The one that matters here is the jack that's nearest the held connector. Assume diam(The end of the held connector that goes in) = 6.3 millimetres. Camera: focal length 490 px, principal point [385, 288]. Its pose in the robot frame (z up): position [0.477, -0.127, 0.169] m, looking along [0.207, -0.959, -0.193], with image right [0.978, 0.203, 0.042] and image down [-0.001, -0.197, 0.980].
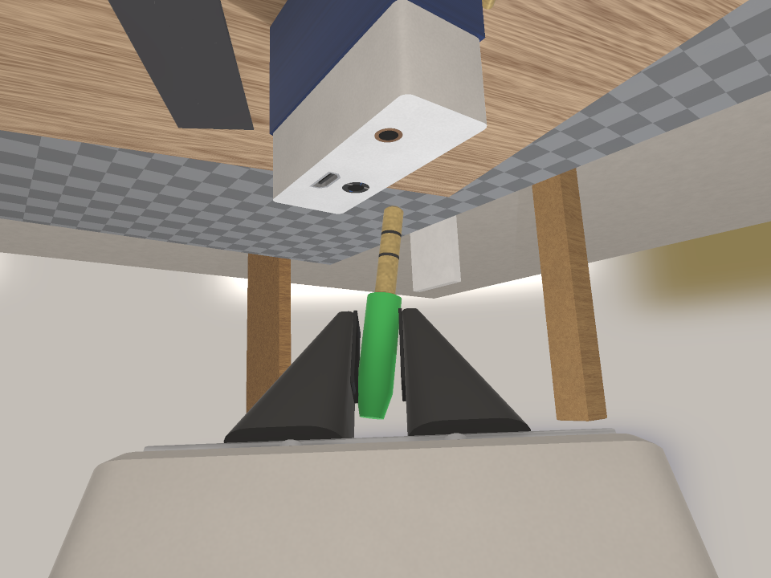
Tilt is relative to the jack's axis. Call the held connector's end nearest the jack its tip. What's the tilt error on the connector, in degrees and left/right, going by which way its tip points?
8° right
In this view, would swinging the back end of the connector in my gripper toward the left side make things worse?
Yes
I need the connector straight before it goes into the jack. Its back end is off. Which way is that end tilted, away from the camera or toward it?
Toward the camera.
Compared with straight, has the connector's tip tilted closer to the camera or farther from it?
Farther from the camera.
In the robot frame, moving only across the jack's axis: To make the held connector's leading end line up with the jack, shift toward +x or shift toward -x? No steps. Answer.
-x
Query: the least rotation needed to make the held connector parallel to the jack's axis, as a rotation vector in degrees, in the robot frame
[6, 10, 0]
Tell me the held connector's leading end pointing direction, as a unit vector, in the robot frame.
[0.17, -0.10, -0.98]
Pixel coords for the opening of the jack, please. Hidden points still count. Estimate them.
[388, 135]
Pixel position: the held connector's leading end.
[394, 209]
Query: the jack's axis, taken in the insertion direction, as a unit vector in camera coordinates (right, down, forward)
[-0.04, -0.98, 0.19]
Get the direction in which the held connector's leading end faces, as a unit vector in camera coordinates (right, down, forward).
[0.10, -0.94, 0.32]
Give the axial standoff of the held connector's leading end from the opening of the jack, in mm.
25.7 mm
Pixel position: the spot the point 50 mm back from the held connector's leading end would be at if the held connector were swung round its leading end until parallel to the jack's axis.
[401, 366]
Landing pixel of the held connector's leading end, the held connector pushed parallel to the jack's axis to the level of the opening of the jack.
[390, 135]
